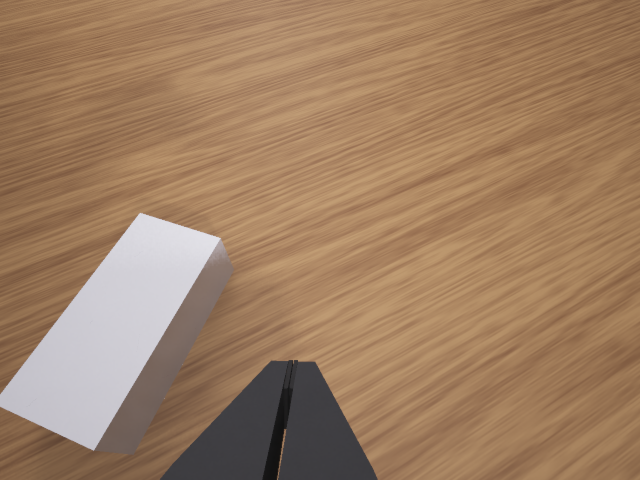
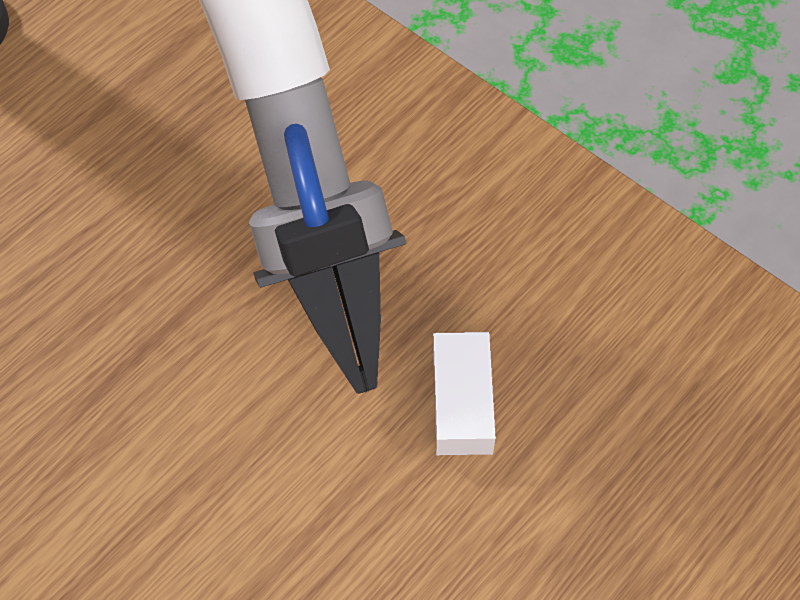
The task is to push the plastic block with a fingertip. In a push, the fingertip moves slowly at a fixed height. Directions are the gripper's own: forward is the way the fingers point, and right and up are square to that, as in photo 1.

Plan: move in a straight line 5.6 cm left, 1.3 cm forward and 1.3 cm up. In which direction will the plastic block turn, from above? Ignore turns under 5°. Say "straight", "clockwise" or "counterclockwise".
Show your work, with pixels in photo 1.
The push goes from [293, 378] to [136, 319].
In photo 1, it goes mostly left.
The center of mass is at [137, 323]. Projected to the push's height, it's at [126, 315].
The push's line passes through the center of mass.
Pushing left, through the center of mass, slides it with almost no turn.
Answer: straight

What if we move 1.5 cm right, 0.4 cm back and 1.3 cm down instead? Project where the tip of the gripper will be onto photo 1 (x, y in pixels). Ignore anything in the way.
[341, 422]
